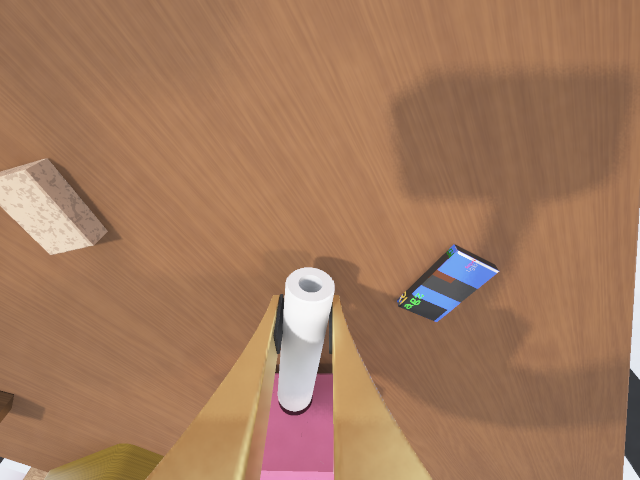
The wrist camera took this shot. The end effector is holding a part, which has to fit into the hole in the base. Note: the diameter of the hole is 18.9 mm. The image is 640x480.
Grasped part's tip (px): (294, 393)
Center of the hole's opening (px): (295, 397)
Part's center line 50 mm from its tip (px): (302, 338)
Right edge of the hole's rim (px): (312, 393)
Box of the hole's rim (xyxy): [278, 381, 312, 415]
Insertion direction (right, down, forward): [0.03, 0.80, 0.60]
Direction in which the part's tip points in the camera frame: [-0.12, 0.79, 0.61]
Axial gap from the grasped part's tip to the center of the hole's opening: 5 mm
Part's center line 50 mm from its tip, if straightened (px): (286, 336)
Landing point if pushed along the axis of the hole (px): (295, 397)
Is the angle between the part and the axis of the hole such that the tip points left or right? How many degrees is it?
Left, 8 degrees
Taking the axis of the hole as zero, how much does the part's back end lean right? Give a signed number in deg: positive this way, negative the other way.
+8
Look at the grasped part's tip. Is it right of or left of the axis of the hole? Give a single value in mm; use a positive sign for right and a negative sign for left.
0
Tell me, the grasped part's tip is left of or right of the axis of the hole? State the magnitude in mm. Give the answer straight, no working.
0 mm
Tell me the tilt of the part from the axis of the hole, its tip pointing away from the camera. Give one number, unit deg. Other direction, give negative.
+2
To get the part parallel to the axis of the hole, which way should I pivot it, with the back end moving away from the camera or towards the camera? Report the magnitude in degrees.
Away, 2 degrees
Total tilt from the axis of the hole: 8 degrees
